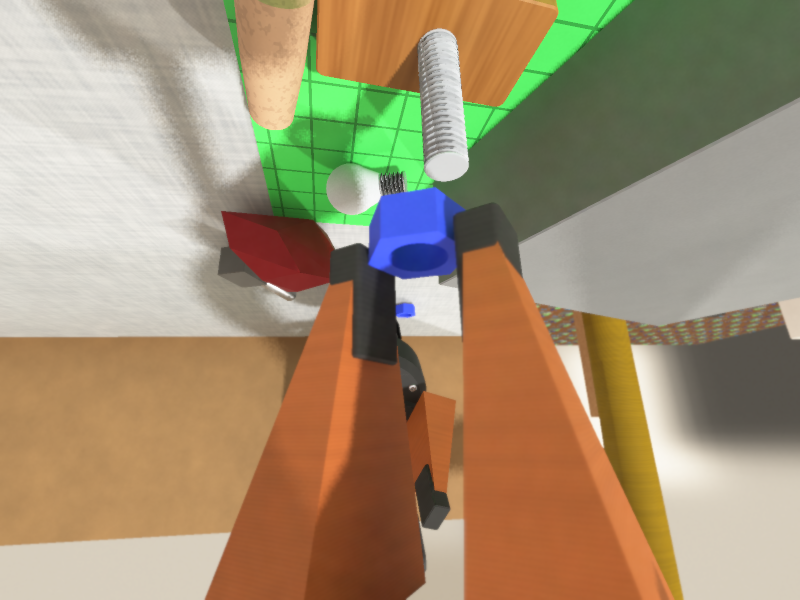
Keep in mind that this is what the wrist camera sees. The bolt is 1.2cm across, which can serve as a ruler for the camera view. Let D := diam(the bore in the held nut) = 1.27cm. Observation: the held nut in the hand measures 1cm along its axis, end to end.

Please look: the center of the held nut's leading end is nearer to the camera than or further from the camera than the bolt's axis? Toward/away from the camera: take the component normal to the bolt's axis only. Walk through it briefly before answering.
Leading end at [416, 217], bolt at [446, 168]
Gap along the axis ≈ 19.2 mm
Pushed straight on, it lands at [413, 145]
Its miss has a component of 26.0 px nearer to the camera
Scale that way ≈ 2.63 px/mm
Offset = 26.0 / 2.63 = 9.9 mm
Answer: Nearer

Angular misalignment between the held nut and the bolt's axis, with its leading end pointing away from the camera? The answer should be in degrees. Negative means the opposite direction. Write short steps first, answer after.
If it were straight, the held nut would be seen about 60° from end-on
It's seen about 56° from end-on
Its rear end leans 60 - 56 = 4° nearer to the camera, so its leading end points further from the camera
Answer: +4

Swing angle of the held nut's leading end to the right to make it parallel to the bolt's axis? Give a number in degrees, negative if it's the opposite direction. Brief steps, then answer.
Leading end at [416, 217]
10 mm back along its center line: [418, 257]
If it were straight, that would be at [418, 259]
The difference has a component of 0.2 px to the left
At about 4.7 px/mm, that's 0.2 / 4.7 = 0.0 mm
Its rear end leans asin(0.0 / 10) = 0° that way
Answer: 0

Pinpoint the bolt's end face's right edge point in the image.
[468, 166]

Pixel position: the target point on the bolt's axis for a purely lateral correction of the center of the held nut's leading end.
[451, 235]
